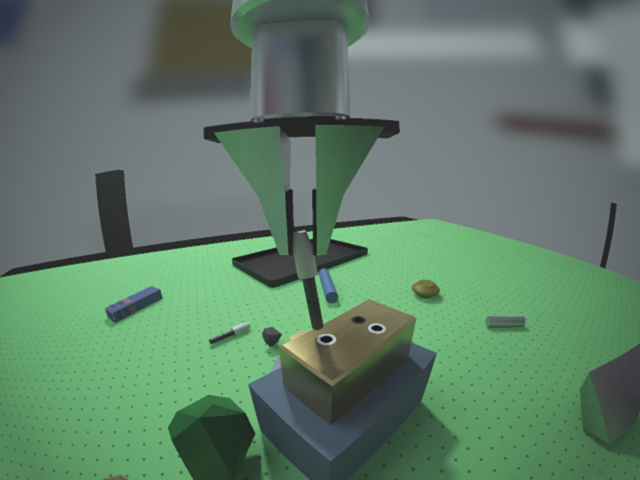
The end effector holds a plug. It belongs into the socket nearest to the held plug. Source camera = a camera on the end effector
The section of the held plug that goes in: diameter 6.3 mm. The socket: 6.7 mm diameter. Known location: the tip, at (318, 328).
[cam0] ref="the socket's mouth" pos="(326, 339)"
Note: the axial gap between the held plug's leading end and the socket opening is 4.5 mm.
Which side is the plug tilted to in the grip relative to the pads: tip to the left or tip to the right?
right
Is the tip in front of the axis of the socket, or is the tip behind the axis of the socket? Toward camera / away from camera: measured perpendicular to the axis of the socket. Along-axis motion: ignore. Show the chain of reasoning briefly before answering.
Tip at (318, 328), socket at (326, 339)
Gap along the axis ≈ 4.5 mm
Pushed straight in, it lands at (318, 335)
Its miss has a component of 4.3 px away from the viewer
Scale that way ≈ 1.1 px/mm
Offset = 4.3 / 1.1 = 3.9 mm
So: behind
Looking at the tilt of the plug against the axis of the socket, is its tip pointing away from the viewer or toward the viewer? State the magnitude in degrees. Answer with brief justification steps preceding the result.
If it were straight, the plug would be seen about 56° from end-on
It's seen about 60° from end-on
Its top leans 60 - 56 = 4° away from the viewer, so its tip points toward the viewer
So: toward, 4°
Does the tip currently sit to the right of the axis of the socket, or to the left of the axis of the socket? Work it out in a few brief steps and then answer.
Tip at (318, 328), socket at (326, 339)
Gap along the axis ≈ 4.5 mm
Pushed straight in, it lands at (318, 335)
Its miss has a component of 8.3 px to the left
Scale that way ≈ 1.9 px/mm
Offset = 8.3 / 1.9 = 4.4 mm
So: left
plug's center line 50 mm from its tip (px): (300, 234)
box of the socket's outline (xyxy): [320, 335, 332, 343]
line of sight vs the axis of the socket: 53°
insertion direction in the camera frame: [0.02, 0.96, 0.28]
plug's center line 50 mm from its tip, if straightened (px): (317, 234)
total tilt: 10°
